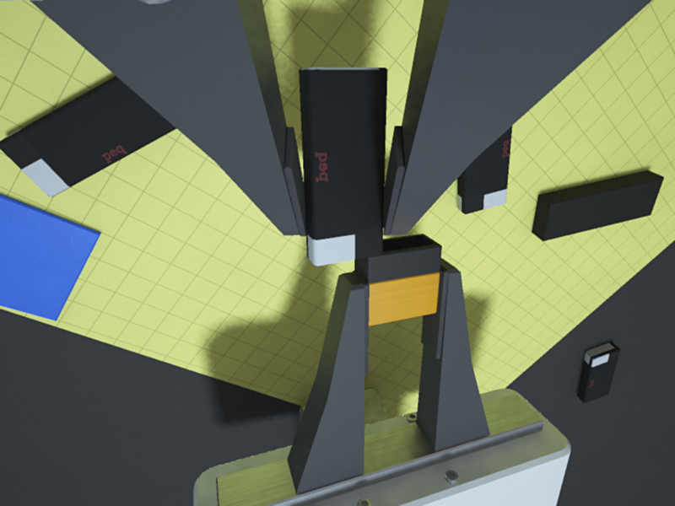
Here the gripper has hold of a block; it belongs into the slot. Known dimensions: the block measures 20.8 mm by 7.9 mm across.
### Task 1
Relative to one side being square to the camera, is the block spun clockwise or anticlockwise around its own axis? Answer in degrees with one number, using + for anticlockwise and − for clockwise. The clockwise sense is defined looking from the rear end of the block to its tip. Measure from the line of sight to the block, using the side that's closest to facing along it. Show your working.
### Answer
Across its tip, its midline runs from (311, 261) to (376, 250)
Square to the camera, that would run from (309, 256) to (380, 255)
So it's rolled about 23° anticlockwise
Answer: +23
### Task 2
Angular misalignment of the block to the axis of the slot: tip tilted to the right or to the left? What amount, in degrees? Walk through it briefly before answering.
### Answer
Tip at (345, 255)
30 mm back along its center line: (344, 148)
If it were straight, that would be at (344, 148)
The difference has a component of 0.1 px to the left
At about 3.89 px/mm, that's 0.1 / 3.89 = 0.0 mm
Its rear end leans asin(0.0 / 30) = 0° that way
Answer: 0°
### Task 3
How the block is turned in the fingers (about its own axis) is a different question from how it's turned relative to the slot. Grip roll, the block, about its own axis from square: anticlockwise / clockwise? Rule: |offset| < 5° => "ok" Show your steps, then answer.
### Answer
Across its tip, its midline runs from (311, 261) to (376, 250)
Square in the fingers, that would run from (309, 256) to (380, 255)
So it's rolled about 23° anticlockwise
Answer: anticlockwise
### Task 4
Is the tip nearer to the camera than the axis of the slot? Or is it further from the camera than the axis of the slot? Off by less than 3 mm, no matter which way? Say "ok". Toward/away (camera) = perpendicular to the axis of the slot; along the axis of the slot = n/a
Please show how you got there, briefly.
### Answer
Tip at (345, 255), slot at (397, 243)
Gap along the axis ≈ 1.2 mm
Pushed straight in, it lands at (345, 259)
Its miss has a component of 16.8 px nearer to the camera
Scale that way ≈ 1.28 px/mm
Offset = 16.8 / 1.28 = 13.1 mm
Answer: nearer
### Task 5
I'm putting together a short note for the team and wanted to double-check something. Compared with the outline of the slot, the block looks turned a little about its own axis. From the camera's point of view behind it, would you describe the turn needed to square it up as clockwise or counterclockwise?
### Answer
Clockwise
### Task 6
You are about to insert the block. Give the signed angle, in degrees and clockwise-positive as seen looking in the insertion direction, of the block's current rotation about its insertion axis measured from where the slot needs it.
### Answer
-4°
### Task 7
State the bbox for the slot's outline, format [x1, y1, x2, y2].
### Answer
[360, 235, 435, 253]
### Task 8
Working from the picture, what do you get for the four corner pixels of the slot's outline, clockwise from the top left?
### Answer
(360, 243), (421, 235), (435, 244), (371, 253)
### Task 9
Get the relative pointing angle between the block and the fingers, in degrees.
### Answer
46
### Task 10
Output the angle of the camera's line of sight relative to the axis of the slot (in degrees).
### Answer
69
